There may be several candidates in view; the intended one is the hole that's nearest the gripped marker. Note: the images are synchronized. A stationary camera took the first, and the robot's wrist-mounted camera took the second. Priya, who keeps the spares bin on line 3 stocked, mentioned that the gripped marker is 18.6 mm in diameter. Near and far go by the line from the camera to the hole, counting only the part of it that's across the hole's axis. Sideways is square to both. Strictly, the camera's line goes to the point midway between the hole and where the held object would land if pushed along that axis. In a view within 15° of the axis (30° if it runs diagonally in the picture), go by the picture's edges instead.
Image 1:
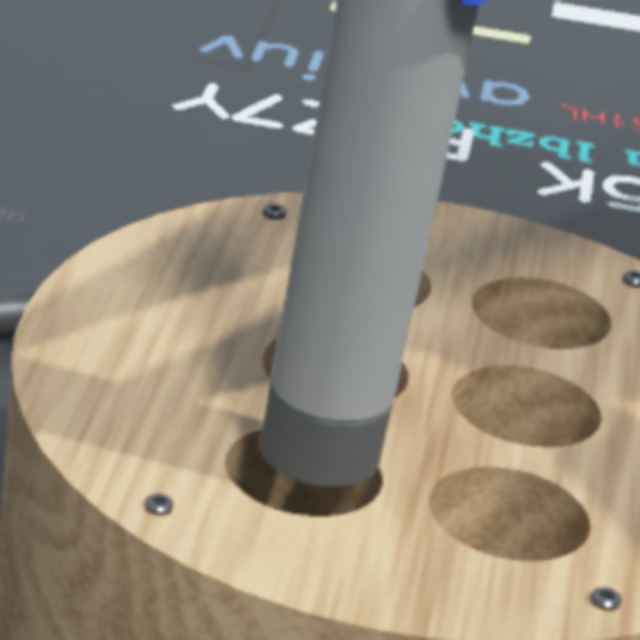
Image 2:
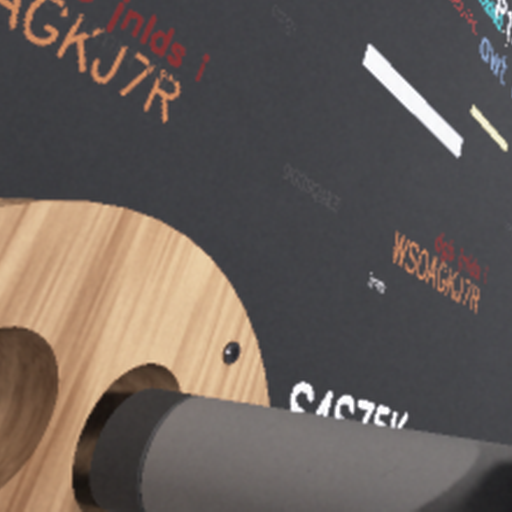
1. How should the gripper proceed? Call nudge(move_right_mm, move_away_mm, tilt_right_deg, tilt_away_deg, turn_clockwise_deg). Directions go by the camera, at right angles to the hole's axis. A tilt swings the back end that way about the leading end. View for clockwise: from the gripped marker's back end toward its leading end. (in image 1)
nudge(-1.8, -1.0, -1, 0, 0)
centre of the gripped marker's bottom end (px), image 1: [318, 455]
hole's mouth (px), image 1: [304, 470]
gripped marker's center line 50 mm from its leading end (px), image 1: [376, 159]
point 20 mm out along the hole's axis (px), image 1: [323, 359]
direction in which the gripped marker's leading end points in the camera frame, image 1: [-0.09, 0.80, 0.60]
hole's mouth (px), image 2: [131, 438]
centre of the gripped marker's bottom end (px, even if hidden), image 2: [131, 446]
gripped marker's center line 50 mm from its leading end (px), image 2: [368, 495]
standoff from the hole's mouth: 2 mm
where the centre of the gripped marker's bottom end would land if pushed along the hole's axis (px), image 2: [122, 444]
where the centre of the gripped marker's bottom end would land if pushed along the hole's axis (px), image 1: [316, 468]
